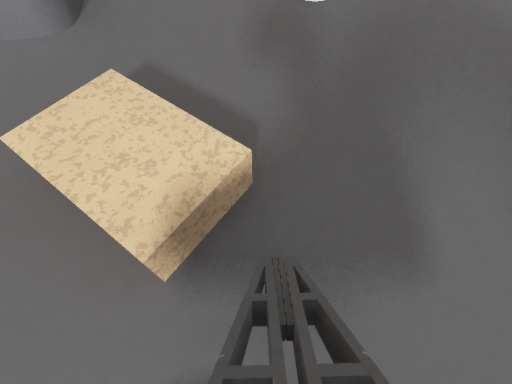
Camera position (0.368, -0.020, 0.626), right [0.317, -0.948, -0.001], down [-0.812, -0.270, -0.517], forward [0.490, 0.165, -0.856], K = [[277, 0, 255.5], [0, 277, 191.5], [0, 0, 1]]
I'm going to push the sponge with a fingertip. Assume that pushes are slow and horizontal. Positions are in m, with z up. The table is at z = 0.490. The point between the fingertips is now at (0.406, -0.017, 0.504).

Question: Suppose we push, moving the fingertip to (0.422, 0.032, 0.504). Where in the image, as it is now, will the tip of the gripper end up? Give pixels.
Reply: (193, 202)

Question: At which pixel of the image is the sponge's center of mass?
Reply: (134, 162)

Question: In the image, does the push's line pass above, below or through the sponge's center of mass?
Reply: Through it

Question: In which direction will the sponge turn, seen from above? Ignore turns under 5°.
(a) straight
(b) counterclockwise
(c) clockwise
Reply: a
